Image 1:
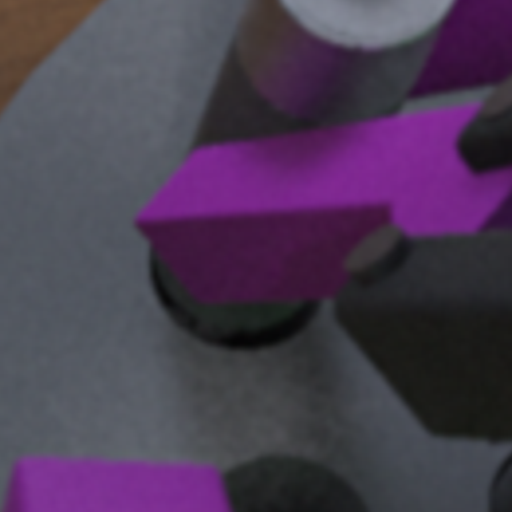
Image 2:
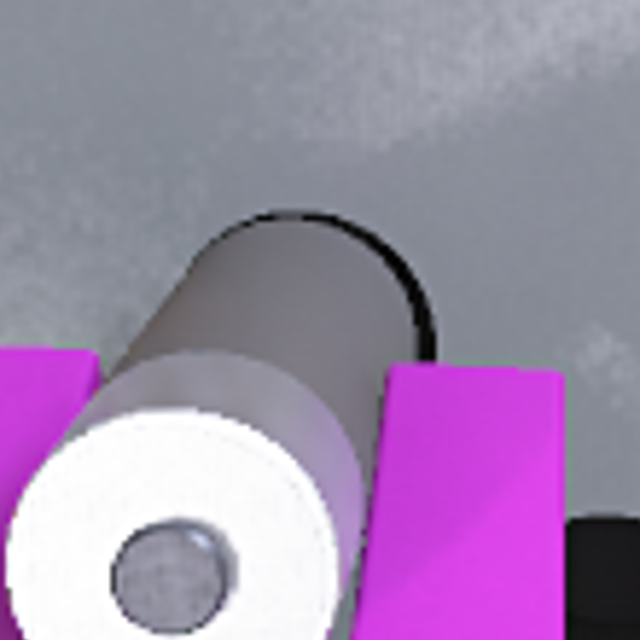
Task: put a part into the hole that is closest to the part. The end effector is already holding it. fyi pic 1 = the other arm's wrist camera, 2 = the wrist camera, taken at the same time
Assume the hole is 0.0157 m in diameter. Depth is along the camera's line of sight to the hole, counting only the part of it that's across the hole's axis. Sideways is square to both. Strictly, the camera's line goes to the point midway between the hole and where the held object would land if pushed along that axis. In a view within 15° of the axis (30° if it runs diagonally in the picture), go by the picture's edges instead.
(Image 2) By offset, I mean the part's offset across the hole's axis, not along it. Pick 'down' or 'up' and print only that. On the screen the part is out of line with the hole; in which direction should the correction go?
down

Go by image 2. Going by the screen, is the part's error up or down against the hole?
The error is up on the screen.

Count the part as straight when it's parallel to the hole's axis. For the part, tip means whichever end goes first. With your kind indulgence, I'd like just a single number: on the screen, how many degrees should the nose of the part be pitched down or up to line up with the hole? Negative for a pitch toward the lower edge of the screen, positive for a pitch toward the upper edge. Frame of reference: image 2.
+1.6°

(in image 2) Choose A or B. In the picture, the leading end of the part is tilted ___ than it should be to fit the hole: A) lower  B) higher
A
